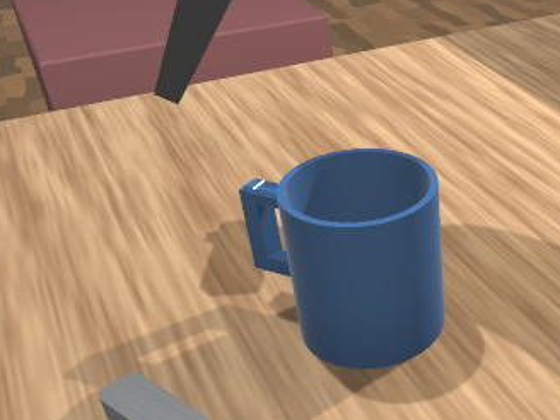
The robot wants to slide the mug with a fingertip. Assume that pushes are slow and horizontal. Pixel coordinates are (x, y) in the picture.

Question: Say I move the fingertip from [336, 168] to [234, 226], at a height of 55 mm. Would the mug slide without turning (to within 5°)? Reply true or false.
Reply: false
